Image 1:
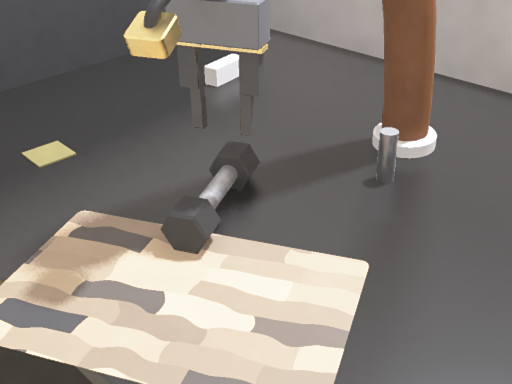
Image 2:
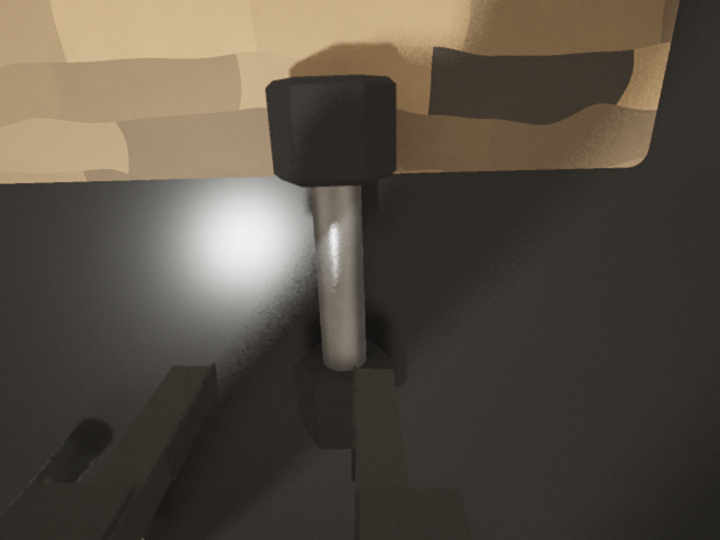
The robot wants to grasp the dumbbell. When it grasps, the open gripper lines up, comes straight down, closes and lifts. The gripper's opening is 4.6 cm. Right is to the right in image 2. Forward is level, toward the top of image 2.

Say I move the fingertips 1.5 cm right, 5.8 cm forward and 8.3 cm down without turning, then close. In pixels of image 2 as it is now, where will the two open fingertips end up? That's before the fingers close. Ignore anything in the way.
(288, 168) and (386, 170)

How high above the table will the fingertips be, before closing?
2.6 cm

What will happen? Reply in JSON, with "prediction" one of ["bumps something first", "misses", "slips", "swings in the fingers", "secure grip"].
{"prediction": "bumps something first"}

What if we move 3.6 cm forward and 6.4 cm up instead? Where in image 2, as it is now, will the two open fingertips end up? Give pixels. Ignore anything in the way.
(73, 423) and (347, 427)

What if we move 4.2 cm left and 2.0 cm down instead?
(124, 345) and (245, 347)

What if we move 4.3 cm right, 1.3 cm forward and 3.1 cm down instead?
(345, 301) and (462, 303)

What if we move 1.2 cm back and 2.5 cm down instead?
(239, 365) and (354, 367)

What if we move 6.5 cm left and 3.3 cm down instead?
(83, 329) and (196, 330)

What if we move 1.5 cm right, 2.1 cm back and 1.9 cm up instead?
(253, 470) and (399, 472)

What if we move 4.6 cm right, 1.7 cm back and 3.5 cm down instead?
(355, 362) and (463, 364)

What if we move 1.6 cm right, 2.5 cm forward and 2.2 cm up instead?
(239, 345) and (409, 348)
